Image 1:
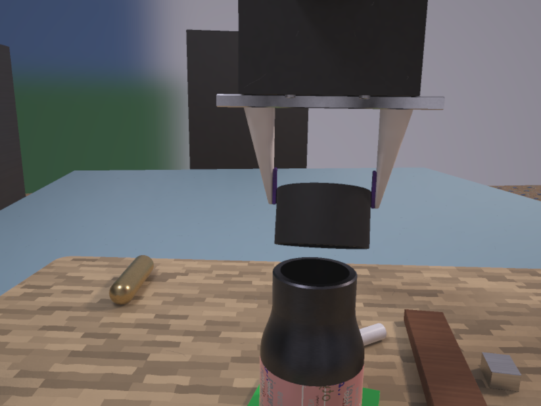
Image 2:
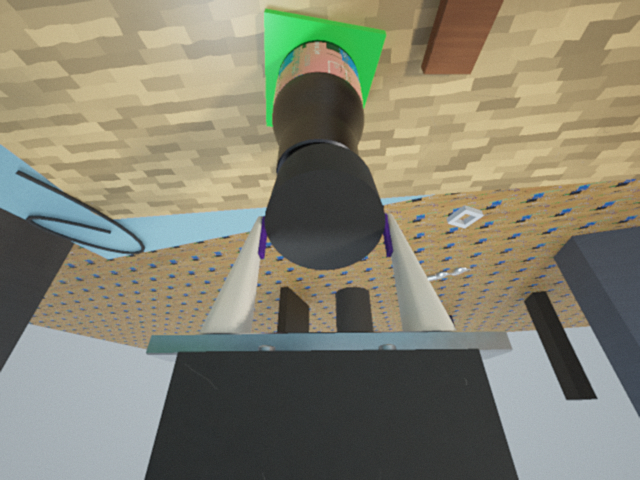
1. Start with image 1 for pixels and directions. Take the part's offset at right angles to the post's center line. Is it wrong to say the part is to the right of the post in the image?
No

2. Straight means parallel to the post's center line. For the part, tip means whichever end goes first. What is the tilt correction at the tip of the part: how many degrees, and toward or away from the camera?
20° away from the camera

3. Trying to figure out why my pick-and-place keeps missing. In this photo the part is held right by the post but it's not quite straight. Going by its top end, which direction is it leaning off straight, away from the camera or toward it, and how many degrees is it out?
Away from the camera, 20°

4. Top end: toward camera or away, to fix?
toward
